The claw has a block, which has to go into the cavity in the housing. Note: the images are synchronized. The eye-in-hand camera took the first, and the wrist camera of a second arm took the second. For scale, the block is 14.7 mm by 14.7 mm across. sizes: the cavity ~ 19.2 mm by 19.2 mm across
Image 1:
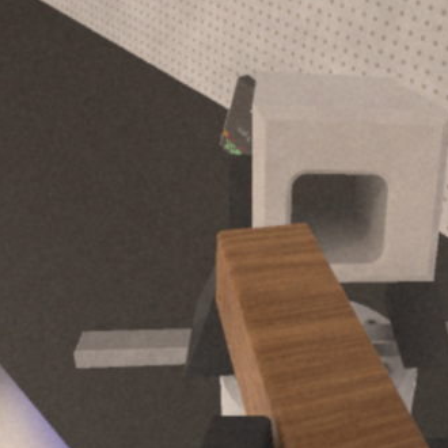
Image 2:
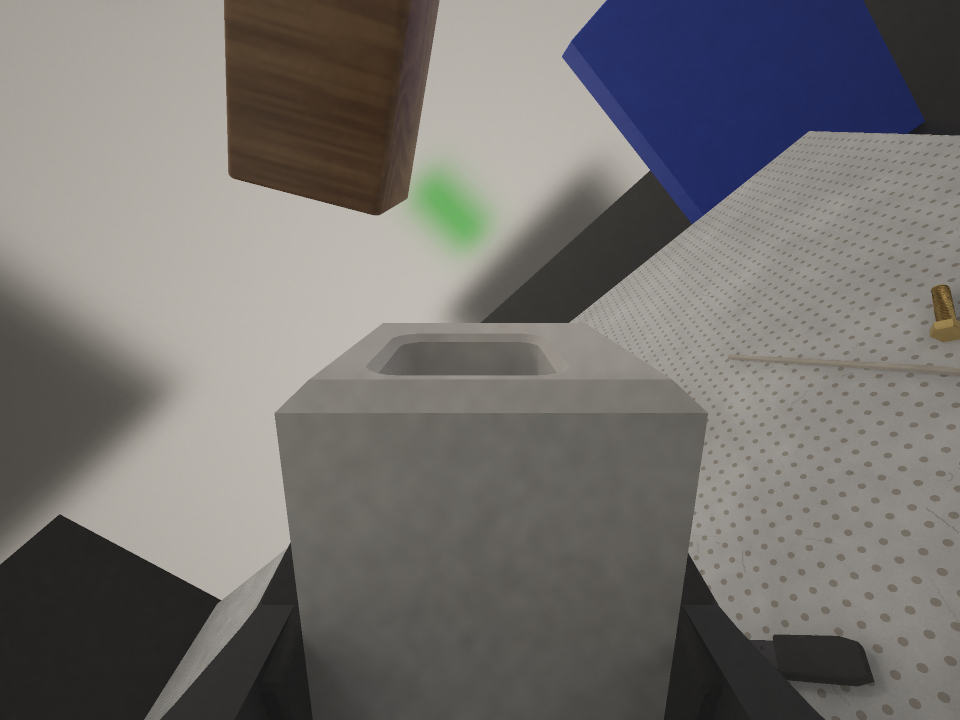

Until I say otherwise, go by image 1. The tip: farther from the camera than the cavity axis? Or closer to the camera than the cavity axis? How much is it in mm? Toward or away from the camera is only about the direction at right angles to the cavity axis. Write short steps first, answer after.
Image 1: tip at (261,263), cavity at (339,221)
Image 2: tip at (330,189), cavity at (468,350)
Let g be the gap along the axis, d the offset away from image 1's camera, and s the offset to the right in image 1
s ≈ -14.9 mm
In image 1 it looks 2.1 mm out along the axis: 0.37 g + 0.91 d + 0.17 s = 2.1
In image 2 it looks 17.6 mm out along the axis: 0.97 g - 0.23 d + 0.04 s = 17.6
Solving: g = 18.2 mm, d = -2.3 mm
Final answer: 2.3 mm closer

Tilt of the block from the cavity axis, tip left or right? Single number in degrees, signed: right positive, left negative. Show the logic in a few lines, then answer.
Tip at (261,263)
30 mm back along its center line: (318,409)
If it were straight, that would be at (259,372)
The difference has a component of 50.1 px right
At about 8.56 px/mm, that's 50.1 / 8.56 = 5.9 mm
Its tail end leans asin(5.9 / 30) = 11° that way, so its tip points left
Final answer: -11

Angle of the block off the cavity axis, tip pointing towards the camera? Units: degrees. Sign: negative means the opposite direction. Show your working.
If it were straight, the block would be seen about 25° from end-on
It's seen about 40° from end-on
Its tail end leans 40 - 25 = 15° farther from the camera, so its tip points closer to the camera
Final answer: 15

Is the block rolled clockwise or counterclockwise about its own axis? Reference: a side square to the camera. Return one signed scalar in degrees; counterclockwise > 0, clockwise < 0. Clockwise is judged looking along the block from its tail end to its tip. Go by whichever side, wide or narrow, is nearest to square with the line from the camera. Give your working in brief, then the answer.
Across its tip, its midline runs from (216,268) to (304,257)
Square to the camera, that would run from (218,280) to (303,246)
So it's rolled about 19° clockwise
Final answer: -19

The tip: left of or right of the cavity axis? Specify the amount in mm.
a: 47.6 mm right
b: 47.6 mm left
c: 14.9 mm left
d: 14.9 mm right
c

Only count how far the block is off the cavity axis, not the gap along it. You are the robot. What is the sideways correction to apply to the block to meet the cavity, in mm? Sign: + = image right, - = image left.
+14.9 mm

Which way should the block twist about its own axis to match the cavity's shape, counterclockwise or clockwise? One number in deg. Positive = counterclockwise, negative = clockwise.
1

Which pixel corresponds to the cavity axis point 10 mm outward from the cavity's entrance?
(346,241)

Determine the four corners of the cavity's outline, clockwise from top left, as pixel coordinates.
(292,174), (390,176), (383,265), (289,266)

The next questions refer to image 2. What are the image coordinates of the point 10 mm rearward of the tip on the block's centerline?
(339,84)

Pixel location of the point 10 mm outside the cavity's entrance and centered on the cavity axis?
(468,265)

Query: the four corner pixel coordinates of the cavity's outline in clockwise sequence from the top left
(403,334), (536,334), (564,372), (370,372)

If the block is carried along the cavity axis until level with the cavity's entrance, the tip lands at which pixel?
(343,351)

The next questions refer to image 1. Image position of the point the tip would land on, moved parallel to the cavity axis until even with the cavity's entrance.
(262,223)

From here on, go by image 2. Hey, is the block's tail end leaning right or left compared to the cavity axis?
Right

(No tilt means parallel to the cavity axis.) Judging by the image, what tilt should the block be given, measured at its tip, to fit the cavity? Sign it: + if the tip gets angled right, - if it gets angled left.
11°
